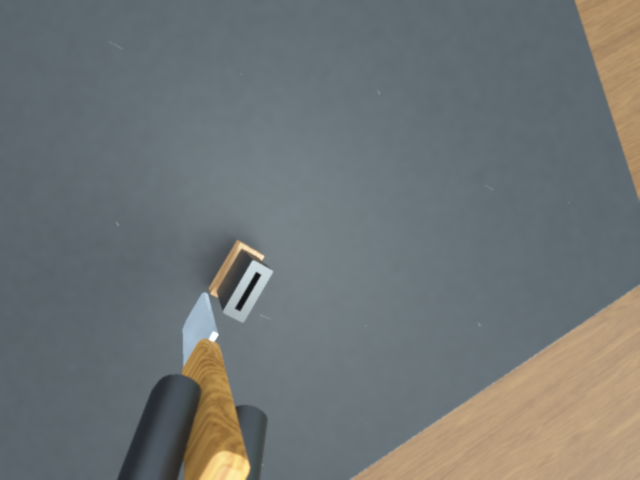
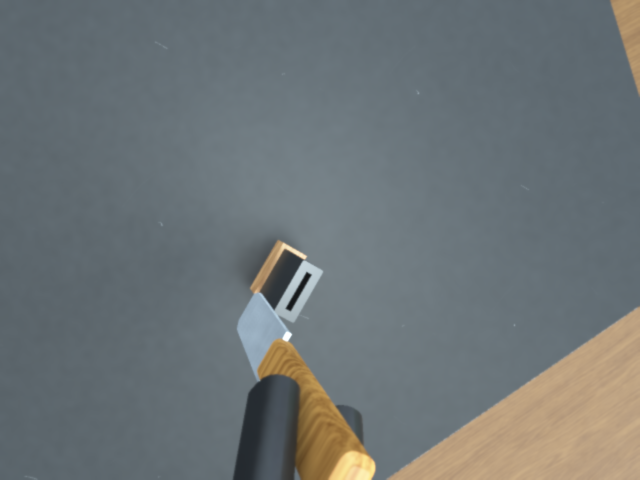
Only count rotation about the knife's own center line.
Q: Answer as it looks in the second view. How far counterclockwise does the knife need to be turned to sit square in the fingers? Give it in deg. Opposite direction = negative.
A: 0
